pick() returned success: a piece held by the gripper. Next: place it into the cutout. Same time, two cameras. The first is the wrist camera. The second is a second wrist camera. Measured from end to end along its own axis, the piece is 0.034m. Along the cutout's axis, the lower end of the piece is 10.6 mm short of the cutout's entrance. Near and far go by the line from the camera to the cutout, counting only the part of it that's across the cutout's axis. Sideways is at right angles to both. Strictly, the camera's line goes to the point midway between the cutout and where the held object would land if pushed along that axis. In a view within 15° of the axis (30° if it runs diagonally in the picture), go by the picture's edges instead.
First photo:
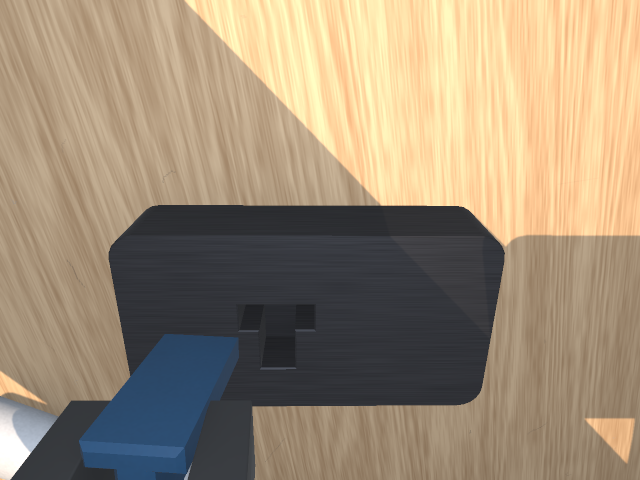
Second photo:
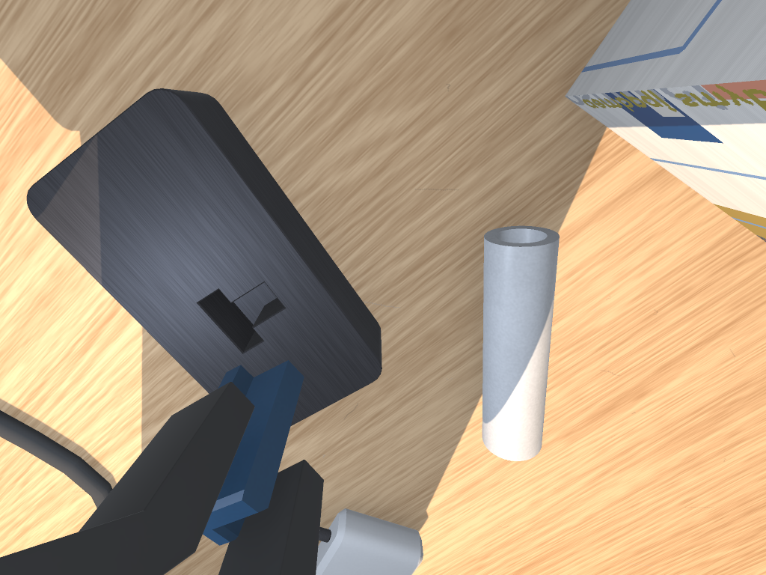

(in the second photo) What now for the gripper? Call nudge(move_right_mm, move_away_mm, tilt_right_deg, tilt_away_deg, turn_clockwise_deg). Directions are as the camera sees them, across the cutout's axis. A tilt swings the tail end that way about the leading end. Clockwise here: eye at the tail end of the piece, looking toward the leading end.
nudge(-12.5, -7.2, -1, -8, 0)
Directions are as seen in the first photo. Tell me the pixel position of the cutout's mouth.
(277, 337)
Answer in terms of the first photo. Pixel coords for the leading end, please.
(204, 365)
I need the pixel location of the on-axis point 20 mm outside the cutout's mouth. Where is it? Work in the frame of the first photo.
(270, 397)
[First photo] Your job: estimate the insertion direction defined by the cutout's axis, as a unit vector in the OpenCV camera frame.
[-0.02, -0.40, 0.92]
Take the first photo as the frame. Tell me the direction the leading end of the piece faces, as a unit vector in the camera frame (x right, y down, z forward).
[0.07, -0.29, 0.95]
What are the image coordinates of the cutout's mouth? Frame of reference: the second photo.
(247, 312)
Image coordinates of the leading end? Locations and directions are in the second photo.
(272, 377)
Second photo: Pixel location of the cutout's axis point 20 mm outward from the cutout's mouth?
(219, 355)
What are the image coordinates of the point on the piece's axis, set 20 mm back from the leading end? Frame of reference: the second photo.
(246, 448)
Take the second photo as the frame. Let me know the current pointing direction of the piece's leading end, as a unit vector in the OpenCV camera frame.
[0.03, -0.51, 0.86]
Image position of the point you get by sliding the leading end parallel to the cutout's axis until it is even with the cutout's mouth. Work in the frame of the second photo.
(281, 353)
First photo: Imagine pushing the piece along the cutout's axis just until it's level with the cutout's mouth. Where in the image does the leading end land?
(214, 336)
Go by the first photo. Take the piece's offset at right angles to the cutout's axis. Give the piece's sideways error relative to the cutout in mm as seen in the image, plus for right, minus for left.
-14 mm
